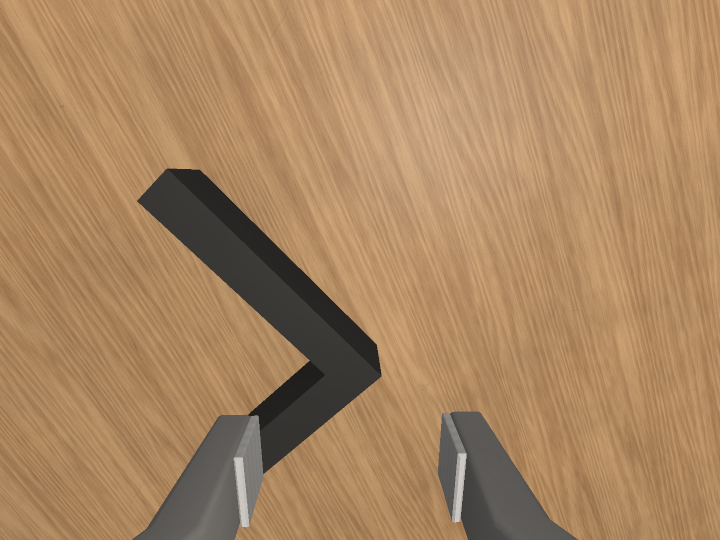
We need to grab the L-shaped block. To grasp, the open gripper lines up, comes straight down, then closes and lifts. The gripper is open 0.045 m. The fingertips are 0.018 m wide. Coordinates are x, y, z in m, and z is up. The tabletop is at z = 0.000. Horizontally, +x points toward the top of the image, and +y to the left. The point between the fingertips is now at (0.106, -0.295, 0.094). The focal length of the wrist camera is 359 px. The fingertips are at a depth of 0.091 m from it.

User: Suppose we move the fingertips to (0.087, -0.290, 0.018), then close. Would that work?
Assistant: Yes.

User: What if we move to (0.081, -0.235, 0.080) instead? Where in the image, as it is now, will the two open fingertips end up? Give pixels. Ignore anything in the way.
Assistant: (76, 485) and (226, 482)

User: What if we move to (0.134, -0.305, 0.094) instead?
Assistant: (295, 345) and (487, 343)

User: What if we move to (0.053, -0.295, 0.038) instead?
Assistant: (300, 453) and (402, 451)

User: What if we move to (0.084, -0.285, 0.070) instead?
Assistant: (252, 448) and (388, 445)

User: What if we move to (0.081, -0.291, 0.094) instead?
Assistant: (252, 522) and (419, 519)

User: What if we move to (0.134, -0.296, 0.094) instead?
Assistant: (255, 345) and (448, 343)

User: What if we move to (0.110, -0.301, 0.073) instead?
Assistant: (297, 382) and (443, 380)
